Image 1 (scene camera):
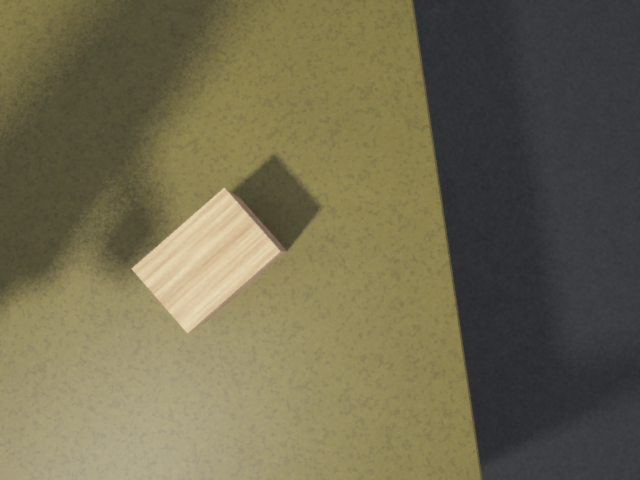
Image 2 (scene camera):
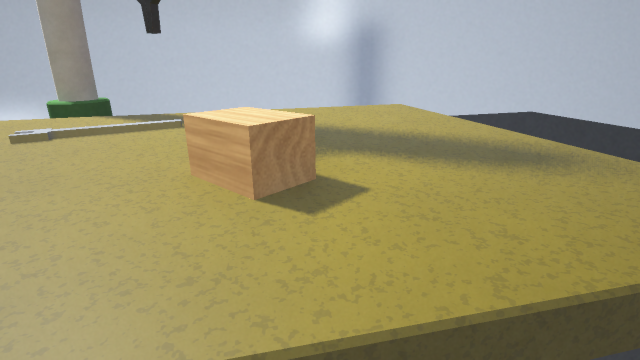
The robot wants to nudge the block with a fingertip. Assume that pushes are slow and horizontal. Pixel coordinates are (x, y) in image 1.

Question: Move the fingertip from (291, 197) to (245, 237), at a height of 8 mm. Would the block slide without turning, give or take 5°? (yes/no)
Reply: yes
